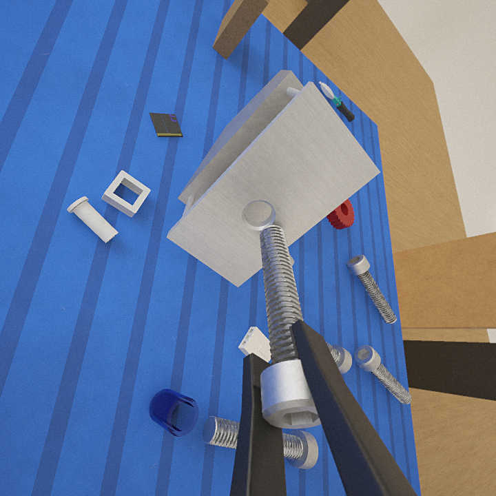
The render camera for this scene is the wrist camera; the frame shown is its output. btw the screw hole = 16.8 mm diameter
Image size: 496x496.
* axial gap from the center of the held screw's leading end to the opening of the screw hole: 2.0 mm
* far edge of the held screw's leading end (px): (273, 243)
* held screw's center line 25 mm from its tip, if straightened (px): (277, 258)
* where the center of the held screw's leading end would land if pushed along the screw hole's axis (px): (271, 232)
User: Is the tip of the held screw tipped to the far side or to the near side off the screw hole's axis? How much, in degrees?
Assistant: 7 deg to the near side
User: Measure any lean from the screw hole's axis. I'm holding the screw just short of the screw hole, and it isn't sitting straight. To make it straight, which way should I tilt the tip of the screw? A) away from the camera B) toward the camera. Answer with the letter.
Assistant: A
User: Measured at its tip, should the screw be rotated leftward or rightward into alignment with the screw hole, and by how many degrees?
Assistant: Leftward, 2°
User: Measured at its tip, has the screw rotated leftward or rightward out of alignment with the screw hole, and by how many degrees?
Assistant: Rightward, 2°
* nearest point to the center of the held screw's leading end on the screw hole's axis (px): (259, 217)
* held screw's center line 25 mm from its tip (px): (276, 263)
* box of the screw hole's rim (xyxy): [244, 202, 272, 228]
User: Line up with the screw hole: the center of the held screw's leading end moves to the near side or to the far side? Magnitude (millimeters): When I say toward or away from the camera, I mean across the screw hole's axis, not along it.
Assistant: 13.3 mm to the near side
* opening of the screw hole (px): (258, 215)
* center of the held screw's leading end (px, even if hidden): (272, 234)
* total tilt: 7 deg
